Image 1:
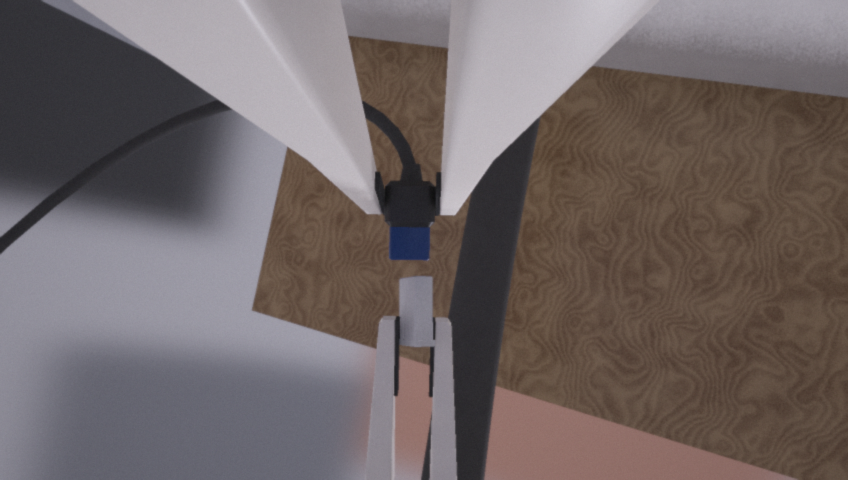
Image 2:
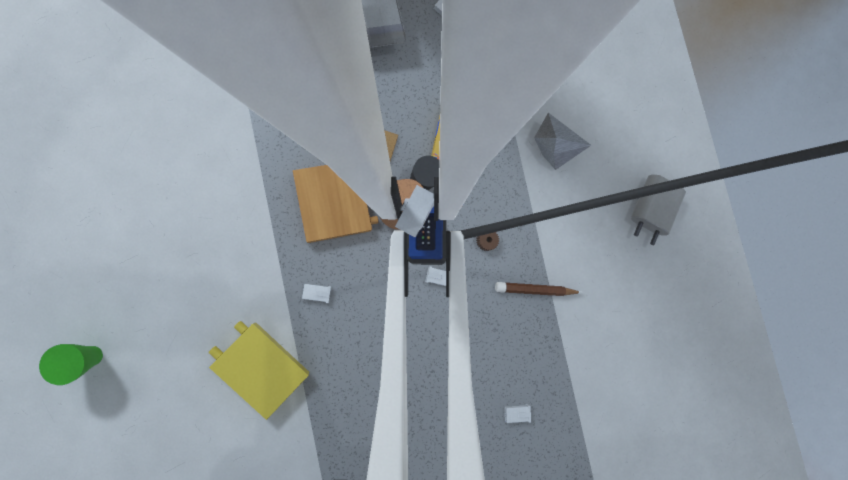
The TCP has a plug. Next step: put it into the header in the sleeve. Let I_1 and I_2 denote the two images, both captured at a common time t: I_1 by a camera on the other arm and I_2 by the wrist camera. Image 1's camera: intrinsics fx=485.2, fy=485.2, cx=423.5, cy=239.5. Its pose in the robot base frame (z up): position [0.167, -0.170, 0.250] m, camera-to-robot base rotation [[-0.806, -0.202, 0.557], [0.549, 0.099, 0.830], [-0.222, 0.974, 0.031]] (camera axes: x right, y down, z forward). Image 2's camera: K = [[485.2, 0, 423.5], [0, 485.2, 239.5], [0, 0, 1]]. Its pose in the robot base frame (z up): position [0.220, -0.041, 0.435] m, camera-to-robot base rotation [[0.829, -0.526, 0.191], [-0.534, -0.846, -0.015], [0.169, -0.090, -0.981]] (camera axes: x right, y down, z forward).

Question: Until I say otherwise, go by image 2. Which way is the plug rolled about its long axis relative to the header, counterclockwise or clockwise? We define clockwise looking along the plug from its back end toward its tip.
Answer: Clockwise
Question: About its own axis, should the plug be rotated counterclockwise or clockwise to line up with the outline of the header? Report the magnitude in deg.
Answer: 27° counterclockwise
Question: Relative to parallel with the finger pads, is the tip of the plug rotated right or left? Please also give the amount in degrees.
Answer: 2° right
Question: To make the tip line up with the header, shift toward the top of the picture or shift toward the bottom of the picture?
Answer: Down
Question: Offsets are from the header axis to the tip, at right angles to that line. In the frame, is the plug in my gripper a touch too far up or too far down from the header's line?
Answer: up
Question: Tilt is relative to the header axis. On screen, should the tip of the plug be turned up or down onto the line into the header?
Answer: down
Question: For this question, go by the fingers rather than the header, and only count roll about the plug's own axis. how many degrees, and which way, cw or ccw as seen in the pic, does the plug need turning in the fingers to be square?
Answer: 27° ccw
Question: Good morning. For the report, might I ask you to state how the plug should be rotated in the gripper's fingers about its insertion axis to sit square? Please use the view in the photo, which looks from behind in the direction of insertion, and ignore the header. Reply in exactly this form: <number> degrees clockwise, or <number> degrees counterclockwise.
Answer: 27 degrees counterclockwise
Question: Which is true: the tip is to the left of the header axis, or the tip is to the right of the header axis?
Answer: Left
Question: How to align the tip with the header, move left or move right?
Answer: Right
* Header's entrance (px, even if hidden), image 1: (410, 257)
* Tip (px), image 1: (415, 277)
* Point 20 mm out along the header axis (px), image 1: (409, 319)
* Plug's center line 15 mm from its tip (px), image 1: (415, 322)
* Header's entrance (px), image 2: (425, 231)
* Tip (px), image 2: (421, 209)
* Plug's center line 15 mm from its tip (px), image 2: (417, 210)
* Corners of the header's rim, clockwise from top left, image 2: (416, 213), (435, 213), (435, 250), (415, 250)
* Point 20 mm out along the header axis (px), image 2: (423, 224)
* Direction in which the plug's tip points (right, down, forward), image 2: [0.06, -0.09, 0.99]
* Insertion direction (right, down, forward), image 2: [0.04, 0.11, 0.99]
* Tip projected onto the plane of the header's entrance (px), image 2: (421, 212)
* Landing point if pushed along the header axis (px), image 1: (415, 256)
